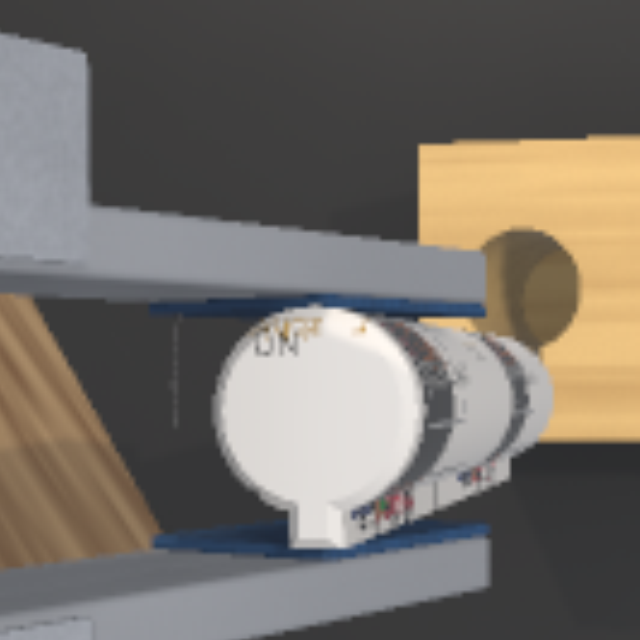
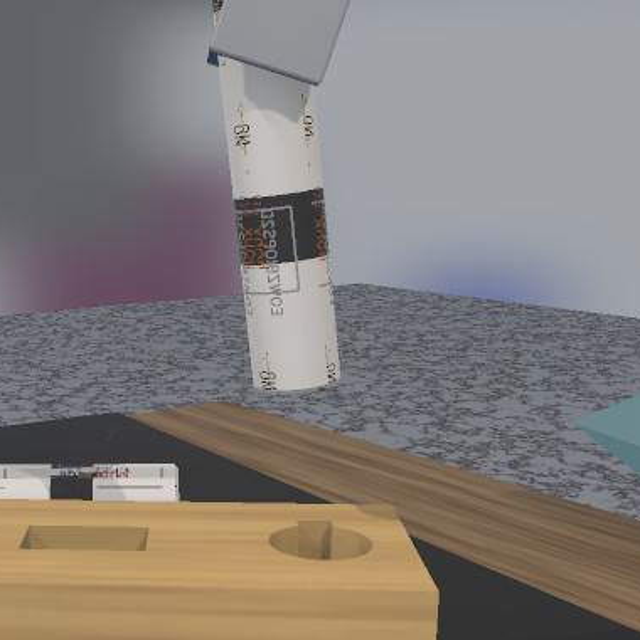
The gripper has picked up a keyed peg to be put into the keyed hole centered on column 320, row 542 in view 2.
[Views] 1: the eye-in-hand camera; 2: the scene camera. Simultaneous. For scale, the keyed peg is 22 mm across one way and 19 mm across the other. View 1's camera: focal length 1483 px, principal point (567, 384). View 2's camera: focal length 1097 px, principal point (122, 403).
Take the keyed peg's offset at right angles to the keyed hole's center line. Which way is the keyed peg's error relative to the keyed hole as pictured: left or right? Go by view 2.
Left
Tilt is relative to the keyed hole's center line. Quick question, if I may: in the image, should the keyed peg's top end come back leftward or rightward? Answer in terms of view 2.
It should come back 7° rightward.
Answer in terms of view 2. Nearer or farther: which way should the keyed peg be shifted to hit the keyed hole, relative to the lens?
Nearer
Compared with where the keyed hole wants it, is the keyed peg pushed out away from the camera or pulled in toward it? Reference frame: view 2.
Pushed out
